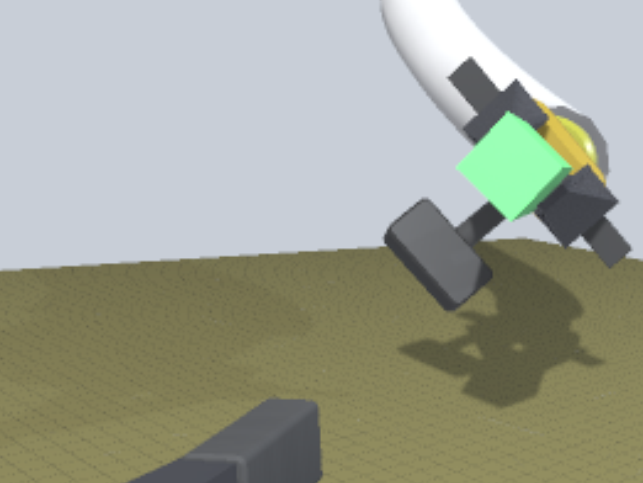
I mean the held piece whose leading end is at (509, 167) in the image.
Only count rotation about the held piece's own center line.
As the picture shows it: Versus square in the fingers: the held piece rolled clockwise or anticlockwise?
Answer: Anticlockwise
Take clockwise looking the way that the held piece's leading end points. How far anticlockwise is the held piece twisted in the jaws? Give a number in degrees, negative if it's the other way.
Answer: -5
